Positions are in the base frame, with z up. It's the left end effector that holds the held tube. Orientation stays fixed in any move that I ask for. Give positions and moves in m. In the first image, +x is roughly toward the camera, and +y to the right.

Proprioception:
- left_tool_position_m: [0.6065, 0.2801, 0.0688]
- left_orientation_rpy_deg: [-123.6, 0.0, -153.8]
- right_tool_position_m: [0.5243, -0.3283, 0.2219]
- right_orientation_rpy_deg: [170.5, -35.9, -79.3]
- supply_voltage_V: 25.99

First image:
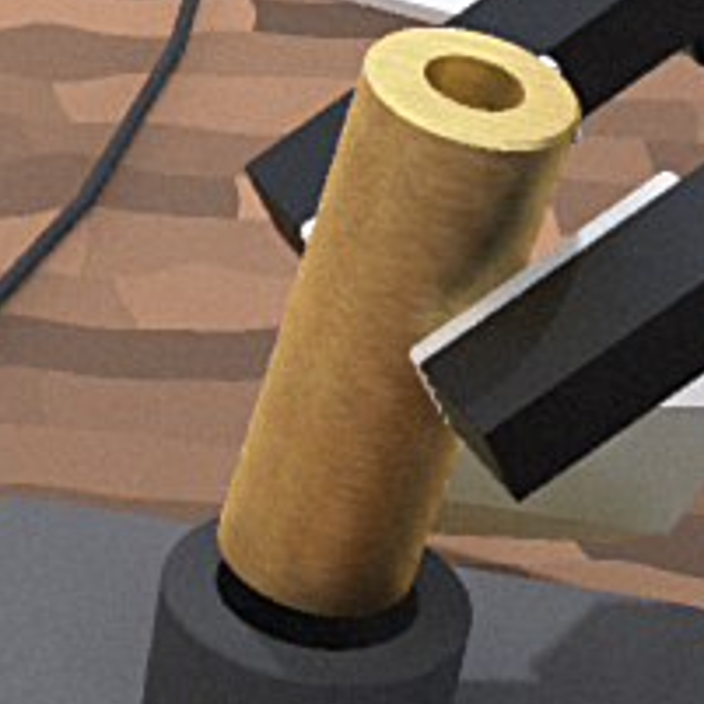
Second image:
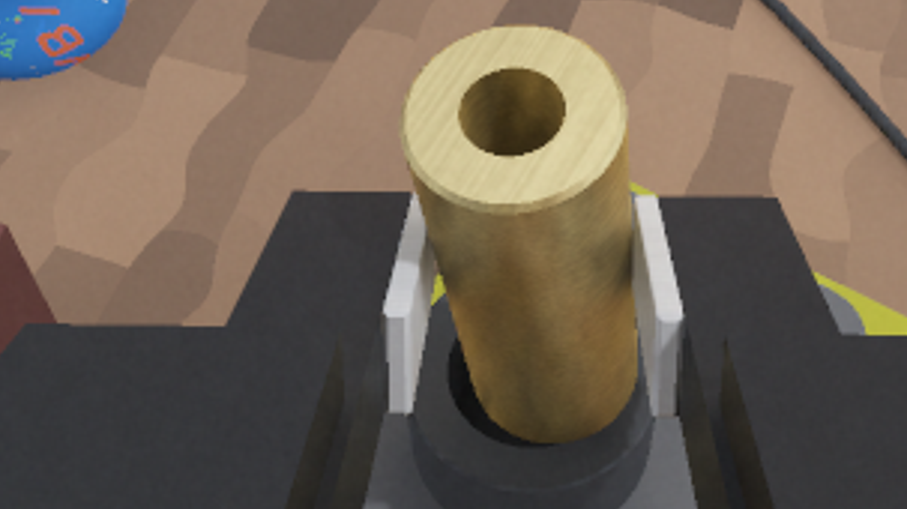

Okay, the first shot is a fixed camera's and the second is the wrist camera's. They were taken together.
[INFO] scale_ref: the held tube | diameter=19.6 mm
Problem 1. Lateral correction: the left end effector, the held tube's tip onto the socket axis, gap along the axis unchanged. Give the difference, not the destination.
[0.0026, 0.0007, 0.0000]
